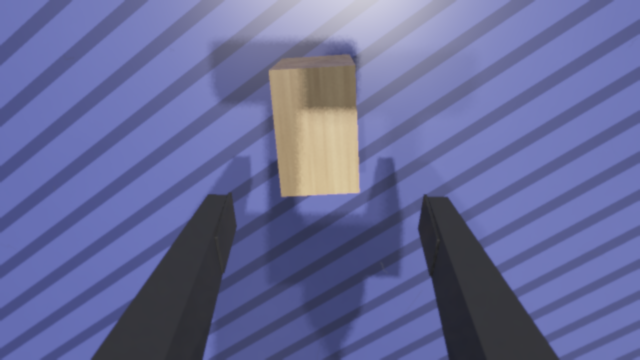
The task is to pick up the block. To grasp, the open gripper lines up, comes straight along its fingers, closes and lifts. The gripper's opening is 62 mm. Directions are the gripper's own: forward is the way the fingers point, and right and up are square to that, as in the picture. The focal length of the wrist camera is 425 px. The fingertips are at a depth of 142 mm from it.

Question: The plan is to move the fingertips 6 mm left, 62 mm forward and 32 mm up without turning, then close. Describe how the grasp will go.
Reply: It's held firmly, and lifts cleanly.

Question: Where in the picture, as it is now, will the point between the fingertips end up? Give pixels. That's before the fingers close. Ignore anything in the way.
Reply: (312, 52)
